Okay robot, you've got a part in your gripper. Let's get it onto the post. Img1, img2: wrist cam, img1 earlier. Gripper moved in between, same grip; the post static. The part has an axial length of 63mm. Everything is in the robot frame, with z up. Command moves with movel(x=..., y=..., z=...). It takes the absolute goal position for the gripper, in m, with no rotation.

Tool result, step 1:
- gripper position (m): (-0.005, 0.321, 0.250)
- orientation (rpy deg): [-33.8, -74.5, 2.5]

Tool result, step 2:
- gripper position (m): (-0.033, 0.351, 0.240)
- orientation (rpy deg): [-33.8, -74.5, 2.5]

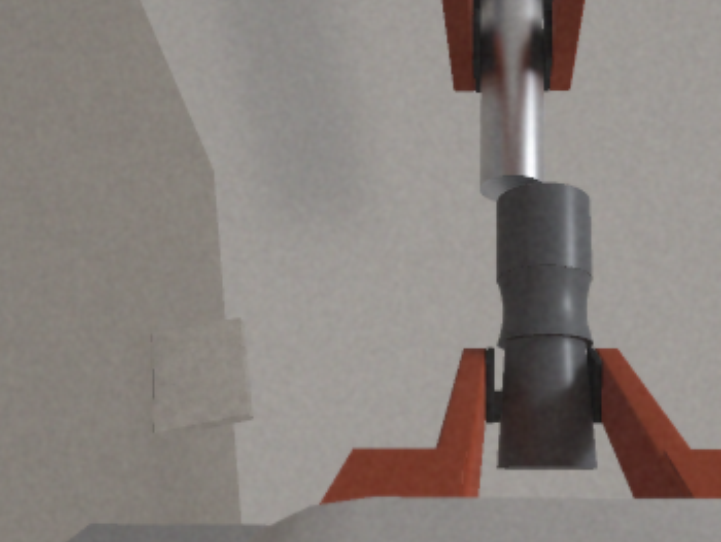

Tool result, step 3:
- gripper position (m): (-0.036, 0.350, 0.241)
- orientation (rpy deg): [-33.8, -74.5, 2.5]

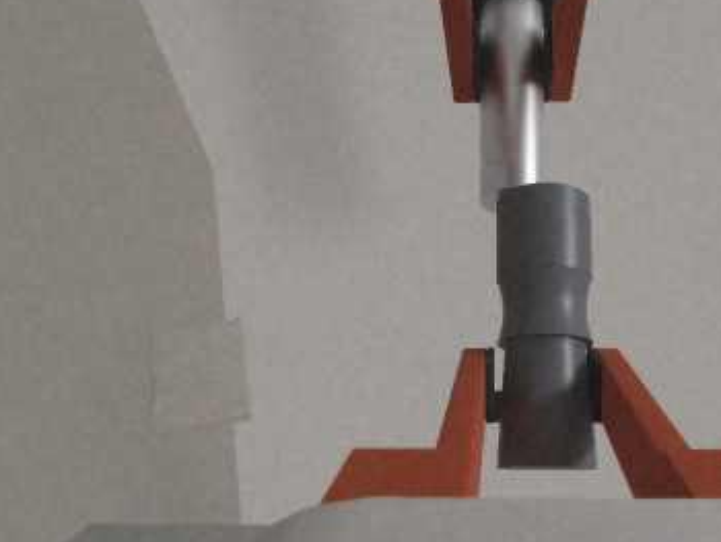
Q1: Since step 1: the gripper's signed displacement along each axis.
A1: (-0.031, 0.029, -0.009)
